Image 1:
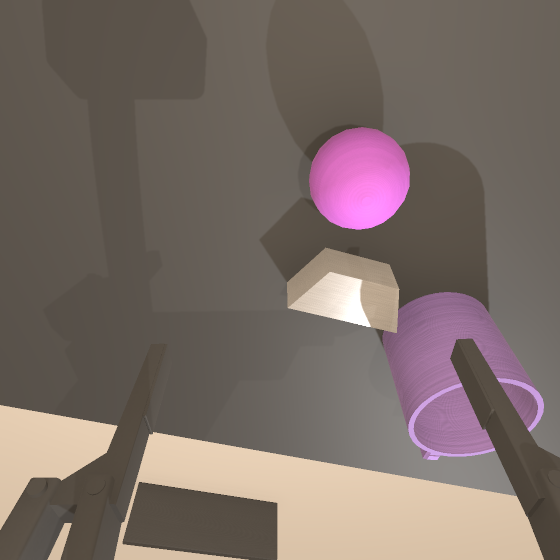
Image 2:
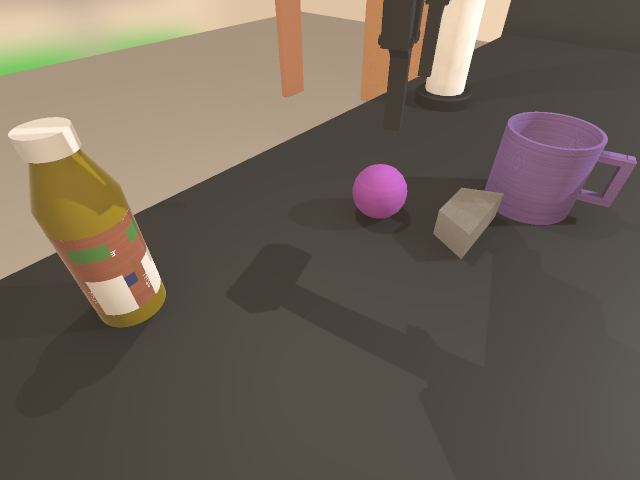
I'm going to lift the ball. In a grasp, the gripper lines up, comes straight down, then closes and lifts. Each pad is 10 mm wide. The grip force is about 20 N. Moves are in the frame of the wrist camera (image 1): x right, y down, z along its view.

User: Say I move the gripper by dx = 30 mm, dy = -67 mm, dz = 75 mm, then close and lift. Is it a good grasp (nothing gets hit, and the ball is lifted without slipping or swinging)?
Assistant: Yes.

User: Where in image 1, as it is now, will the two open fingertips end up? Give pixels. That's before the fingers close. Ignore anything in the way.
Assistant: (261, 207) and (450, 204)
